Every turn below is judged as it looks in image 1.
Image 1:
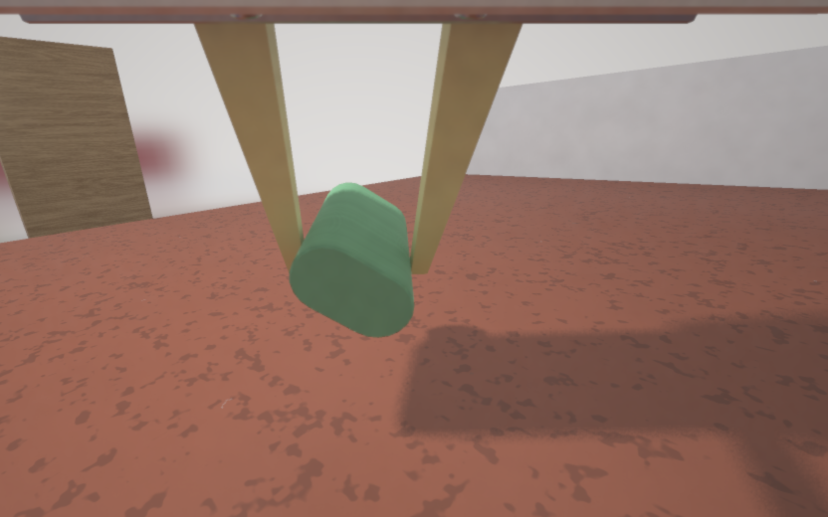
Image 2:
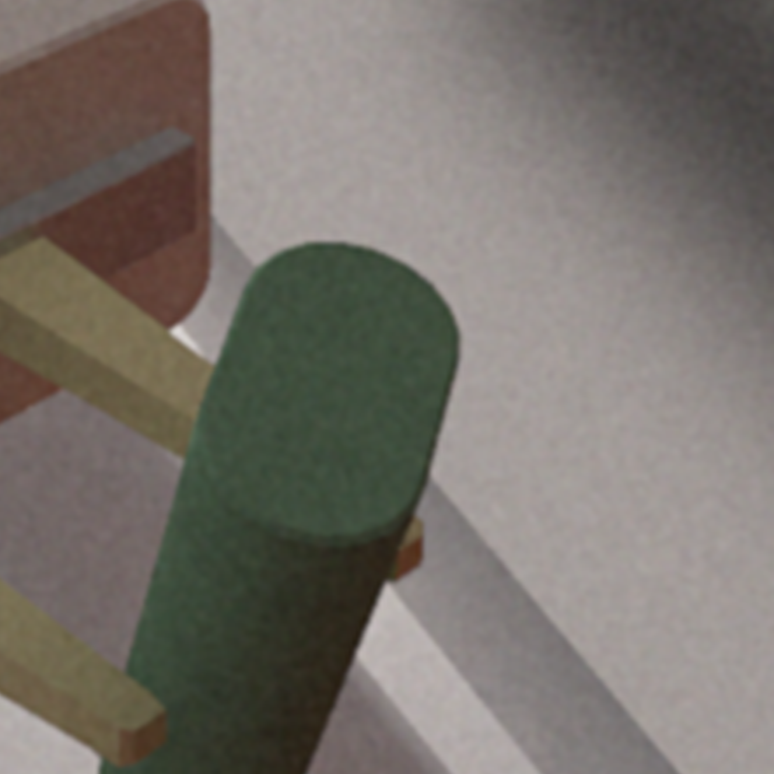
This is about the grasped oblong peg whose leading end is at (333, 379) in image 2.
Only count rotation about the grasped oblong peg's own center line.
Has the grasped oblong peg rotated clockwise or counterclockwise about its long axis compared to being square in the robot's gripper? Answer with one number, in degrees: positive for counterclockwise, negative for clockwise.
-31

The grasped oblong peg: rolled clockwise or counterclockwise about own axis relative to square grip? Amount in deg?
clockwise, 31°
